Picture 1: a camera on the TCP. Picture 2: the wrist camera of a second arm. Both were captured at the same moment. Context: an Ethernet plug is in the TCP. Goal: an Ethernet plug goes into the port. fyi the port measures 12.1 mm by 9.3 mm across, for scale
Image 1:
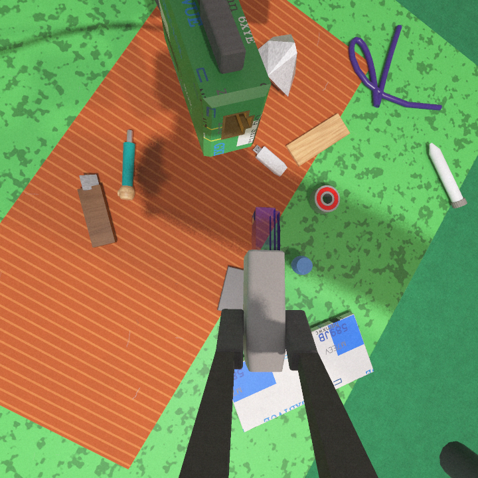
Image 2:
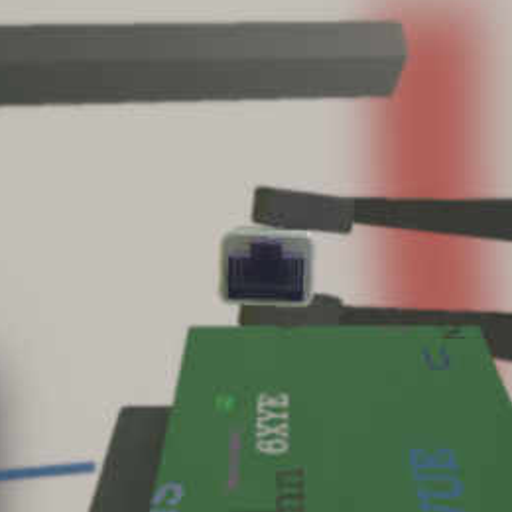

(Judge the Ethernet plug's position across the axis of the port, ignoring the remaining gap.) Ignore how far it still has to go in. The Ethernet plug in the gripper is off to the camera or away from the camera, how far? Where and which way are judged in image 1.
Away from the camera, 11.5 mm.
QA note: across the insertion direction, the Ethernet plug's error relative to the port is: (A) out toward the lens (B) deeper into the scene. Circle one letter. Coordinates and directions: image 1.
B
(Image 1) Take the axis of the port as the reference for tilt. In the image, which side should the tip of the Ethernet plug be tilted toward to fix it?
Left
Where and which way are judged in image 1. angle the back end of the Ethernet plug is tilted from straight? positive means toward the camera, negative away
+5°
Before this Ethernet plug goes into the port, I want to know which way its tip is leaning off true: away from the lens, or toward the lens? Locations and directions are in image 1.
Away from the lens
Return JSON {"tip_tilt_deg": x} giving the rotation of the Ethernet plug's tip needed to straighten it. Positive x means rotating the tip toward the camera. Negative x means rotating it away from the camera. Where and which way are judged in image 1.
{"tip_tilt_deg": 5}
